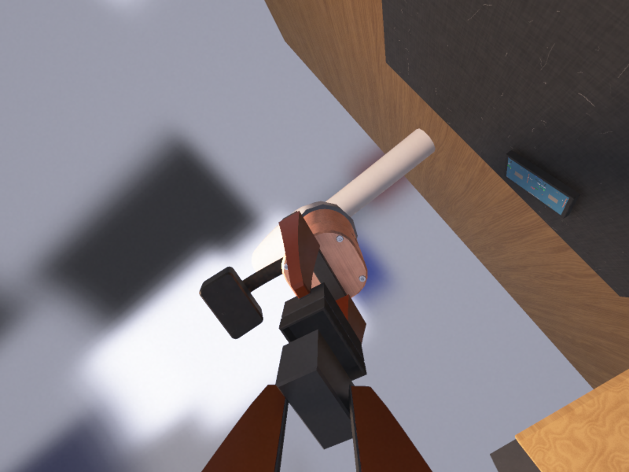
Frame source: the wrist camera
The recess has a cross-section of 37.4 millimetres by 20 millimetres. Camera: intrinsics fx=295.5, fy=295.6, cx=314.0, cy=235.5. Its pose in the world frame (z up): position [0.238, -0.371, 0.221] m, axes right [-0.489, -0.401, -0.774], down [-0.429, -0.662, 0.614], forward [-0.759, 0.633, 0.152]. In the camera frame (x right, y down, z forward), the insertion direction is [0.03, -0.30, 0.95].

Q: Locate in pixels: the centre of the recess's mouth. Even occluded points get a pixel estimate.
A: (323, 352)

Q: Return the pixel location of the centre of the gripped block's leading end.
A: (320, 366)

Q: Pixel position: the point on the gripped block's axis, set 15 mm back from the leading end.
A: (320, 396)

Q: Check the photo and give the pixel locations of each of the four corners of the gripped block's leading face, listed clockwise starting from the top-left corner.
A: (285, 345), (317, 330), (354, 387), (324, 400)

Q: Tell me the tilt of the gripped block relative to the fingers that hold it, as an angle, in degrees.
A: 0

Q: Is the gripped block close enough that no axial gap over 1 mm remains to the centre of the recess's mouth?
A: No

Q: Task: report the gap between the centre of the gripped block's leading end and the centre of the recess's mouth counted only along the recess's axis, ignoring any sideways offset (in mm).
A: 8

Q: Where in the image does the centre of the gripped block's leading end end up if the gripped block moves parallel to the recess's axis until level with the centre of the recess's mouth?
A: (320, 353)

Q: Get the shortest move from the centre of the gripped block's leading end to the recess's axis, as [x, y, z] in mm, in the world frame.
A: [-0.1, -0.2, -1.4]

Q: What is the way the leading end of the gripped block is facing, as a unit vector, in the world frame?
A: [-0.61, 0.79, -0.06]

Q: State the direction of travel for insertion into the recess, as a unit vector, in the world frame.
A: [-0.61, 0.79, -0.06]

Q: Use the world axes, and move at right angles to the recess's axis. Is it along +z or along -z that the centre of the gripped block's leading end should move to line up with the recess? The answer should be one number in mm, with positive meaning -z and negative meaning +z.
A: +1

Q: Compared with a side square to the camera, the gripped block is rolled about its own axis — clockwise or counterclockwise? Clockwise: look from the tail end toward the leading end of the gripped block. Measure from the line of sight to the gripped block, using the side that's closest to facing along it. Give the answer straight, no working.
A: Counterclockwise

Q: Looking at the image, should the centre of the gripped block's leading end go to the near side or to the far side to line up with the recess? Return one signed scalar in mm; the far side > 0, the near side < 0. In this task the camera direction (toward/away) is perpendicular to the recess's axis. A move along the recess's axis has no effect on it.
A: -1

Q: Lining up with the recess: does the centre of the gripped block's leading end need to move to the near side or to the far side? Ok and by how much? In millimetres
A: 1 mm to the near side

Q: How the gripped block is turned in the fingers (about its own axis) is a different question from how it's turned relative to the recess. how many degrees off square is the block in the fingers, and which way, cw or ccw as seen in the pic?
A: 30° ccw

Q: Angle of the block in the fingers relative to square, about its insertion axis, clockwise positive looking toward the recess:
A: -30°

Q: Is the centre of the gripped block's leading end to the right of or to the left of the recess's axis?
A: Left

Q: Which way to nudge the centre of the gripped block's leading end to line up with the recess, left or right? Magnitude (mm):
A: 1 mm right
